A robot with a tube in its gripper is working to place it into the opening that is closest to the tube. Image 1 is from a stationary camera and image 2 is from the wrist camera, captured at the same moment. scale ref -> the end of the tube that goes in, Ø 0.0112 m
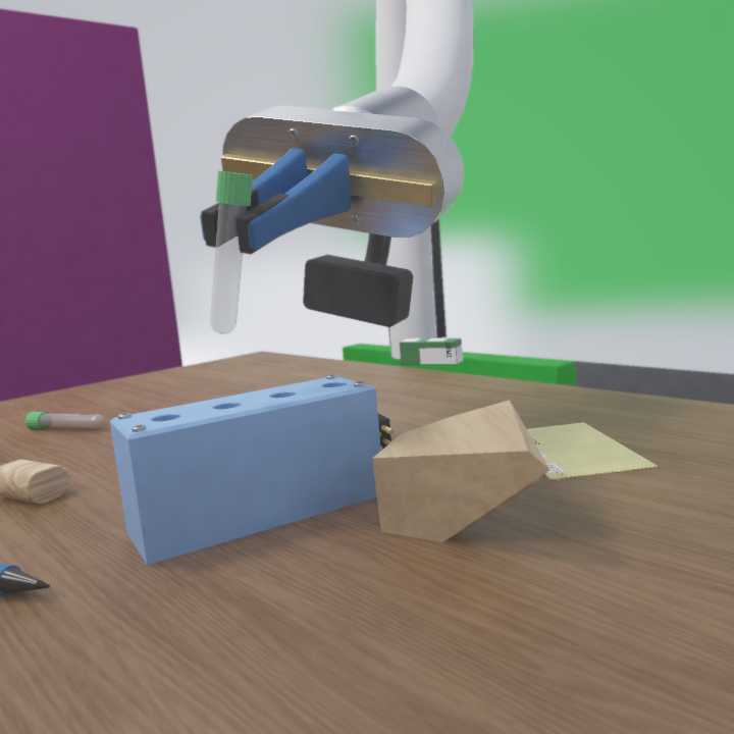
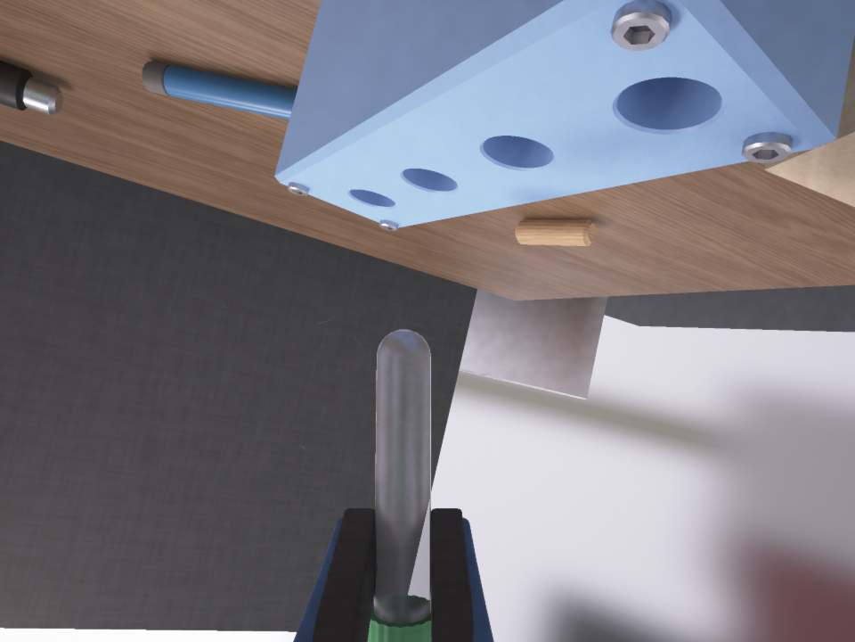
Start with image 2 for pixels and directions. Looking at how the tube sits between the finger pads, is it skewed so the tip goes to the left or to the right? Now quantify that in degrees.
0°
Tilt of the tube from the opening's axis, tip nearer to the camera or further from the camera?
further
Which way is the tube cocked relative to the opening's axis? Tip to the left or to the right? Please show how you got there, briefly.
Tip at (403, 329)
50 mm back along its center line: (402, 581)
If it were straight, that would be at (346, 572)
The difference has a component of 56.7 px to the right
At about 5.0 px/mm, that's 56.7 / 5.0 = 11.3 mm
Its rear end leans asin(11.3 / 50) = 13° that way, so its tip points to the left
Final answer: left
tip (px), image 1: (222, 333)
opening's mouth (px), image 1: (227, 405)
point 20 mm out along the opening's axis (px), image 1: (221, 361)
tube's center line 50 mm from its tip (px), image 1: (231, 216)
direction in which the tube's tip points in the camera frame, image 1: [-0.13, 0.96, 0.25]
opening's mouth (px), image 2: (429, 181)
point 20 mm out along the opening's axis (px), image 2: (408, 271)
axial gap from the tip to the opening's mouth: 32.3 mm
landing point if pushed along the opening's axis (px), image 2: (438, 183)
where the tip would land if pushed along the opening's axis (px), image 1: (231, 405)
